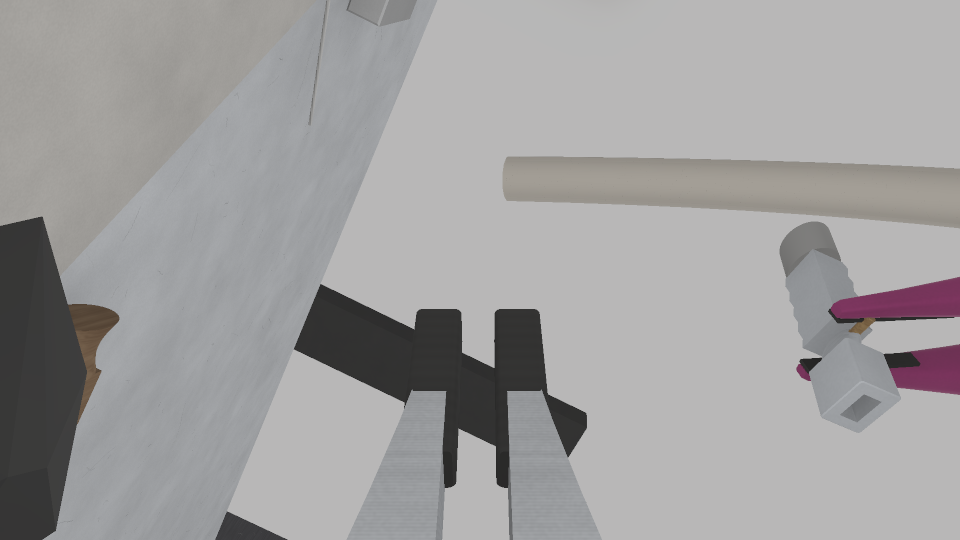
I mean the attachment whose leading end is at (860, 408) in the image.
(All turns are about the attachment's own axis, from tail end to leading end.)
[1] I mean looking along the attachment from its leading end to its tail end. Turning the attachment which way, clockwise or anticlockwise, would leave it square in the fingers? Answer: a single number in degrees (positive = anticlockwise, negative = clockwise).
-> 15
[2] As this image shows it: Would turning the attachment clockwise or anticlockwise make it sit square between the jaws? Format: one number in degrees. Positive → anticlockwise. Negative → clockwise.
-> 15
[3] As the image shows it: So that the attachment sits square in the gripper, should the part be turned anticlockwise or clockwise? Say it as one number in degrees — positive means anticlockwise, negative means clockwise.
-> 15
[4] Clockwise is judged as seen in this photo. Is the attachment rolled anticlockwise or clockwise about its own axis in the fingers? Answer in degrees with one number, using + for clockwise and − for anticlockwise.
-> 15
